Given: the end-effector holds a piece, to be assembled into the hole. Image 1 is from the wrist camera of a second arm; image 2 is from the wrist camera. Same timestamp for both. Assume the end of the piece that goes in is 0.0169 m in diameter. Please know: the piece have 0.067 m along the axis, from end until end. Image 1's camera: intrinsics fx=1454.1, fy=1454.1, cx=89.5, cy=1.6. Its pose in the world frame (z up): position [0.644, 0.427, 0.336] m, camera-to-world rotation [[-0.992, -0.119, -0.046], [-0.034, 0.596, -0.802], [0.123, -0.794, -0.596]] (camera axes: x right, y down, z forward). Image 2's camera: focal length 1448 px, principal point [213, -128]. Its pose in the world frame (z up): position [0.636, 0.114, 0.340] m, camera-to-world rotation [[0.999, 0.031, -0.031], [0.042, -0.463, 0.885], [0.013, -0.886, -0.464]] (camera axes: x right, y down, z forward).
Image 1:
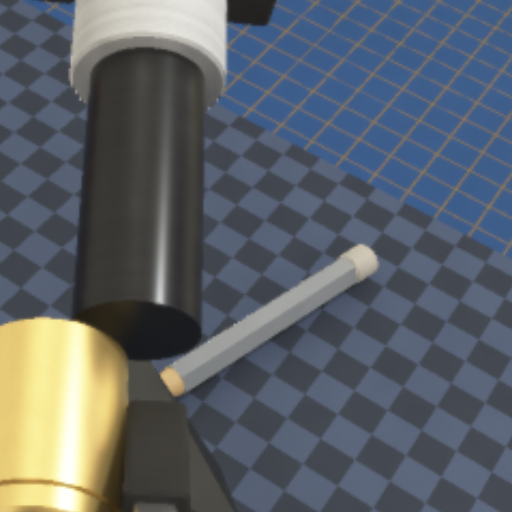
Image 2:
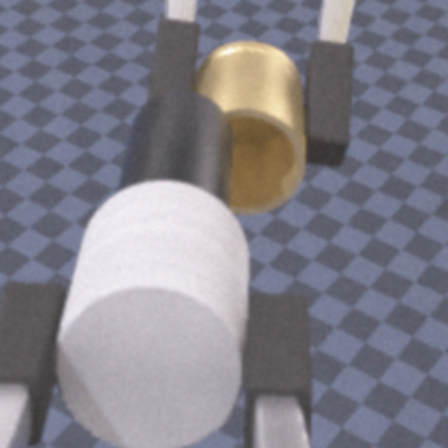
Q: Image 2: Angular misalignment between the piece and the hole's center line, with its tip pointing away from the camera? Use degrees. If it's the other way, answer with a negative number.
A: 7
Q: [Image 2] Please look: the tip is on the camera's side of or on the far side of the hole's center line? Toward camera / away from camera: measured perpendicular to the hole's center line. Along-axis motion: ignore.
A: Camera's side
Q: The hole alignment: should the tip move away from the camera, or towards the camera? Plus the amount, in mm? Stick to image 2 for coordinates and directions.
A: 5.0 mm away
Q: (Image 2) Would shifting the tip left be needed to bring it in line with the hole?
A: No
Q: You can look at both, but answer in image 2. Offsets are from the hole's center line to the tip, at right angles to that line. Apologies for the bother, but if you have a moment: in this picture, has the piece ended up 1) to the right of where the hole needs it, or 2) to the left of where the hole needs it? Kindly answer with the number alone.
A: 2
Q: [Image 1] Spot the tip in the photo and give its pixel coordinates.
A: [135, 331]
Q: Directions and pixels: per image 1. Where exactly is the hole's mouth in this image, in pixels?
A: [50, 362]
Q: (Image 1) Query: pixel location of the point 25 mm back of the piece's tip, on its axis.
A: [143, 166]
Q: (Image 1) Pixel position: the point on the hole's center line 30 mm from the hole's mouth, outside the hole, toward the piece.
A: [65, 179]
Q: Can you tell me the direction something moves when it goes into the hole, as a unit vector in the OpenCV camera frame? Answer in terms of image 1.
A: [-0.05, 0.70, -0.71]
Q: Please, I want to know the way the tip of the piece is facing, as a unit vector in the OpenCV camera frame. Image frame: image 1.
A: [-0.06, 0.77, -0.63]
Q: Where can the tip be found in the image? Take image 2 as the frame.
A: [181, 138]
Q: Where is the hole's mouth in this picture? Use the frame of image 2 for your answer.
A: [244, 162]
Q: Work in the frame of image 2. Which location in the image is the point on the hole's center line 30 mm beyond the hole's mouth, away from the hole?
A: [240, 270]
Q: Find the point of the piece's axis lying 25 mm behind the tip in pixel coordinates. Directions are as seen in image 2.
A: [171, 208]
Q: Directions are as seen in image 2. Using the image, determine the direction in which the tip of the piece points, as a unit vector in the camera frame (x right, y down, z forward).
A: [0.04, -0.23, 0.97]
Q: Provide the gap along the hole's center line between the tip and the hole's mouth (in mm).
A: 2.4
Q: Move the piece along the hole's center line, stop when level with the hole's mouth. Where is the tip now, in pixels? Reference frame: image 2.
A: [182, 131]
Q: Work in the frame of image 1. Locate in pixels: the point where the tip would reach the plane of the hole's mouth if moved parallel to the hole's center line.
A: [135, 348]
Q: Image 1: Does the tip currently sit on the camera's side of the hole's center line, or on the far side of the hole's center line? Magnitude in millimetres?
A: 4.6 mm to the camera's side
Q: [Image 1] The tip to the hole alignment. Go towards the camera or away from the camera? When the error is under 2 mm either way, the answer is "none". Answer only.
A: Away
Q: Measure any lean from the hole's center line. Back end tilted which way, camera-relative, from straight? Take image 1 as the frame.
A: Toward the camera.
